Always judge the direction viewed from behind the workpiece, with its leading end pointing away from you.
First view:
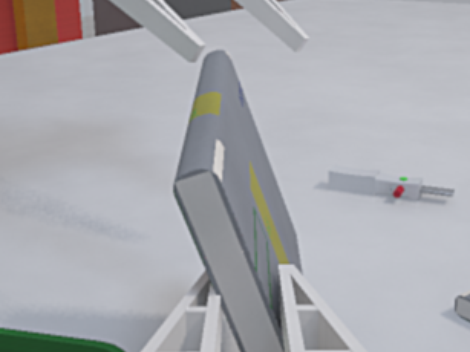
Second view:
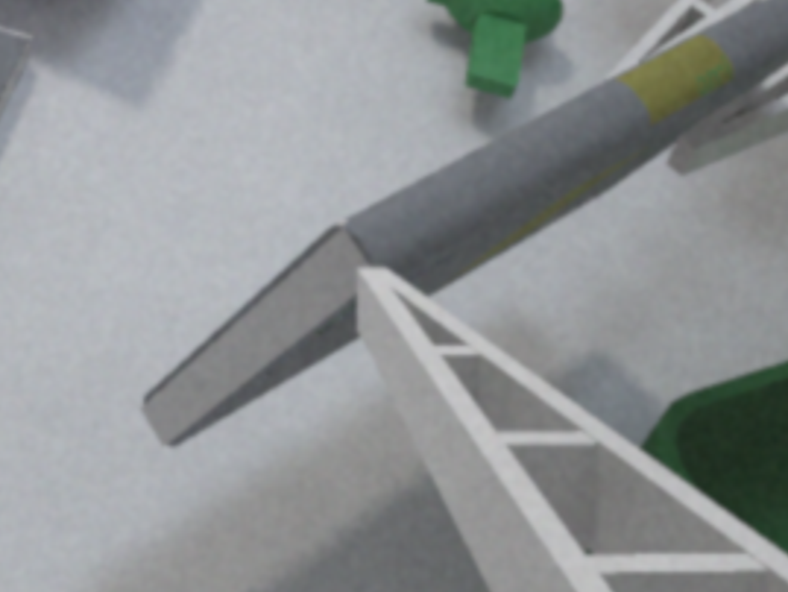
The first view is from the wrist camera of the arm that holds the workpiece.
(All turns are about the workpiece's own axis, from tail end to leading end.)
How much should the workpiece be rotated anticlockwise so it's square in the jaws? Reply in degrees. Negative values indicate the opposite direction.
-19
